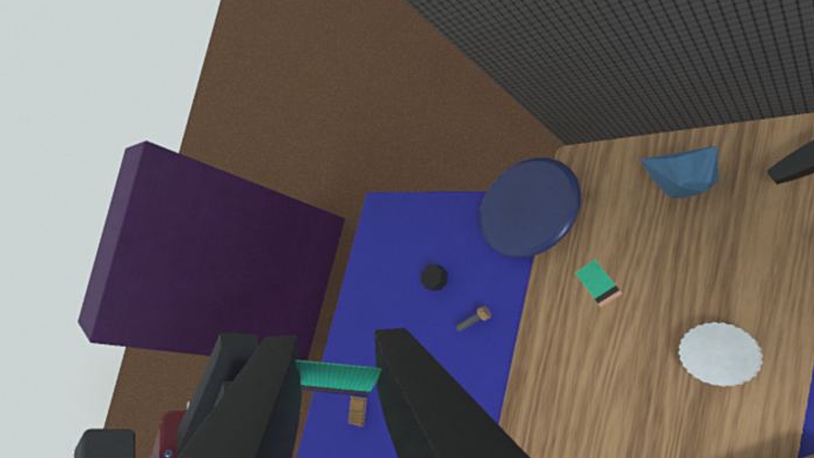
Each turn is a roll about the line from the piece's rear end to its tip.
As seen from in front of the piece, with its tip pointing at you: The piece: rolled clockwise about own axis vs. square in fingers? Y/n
no

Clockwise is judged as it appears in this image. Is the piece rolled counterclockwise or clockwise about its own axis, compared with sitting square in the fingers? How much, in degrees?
8.8 degrees clockwise
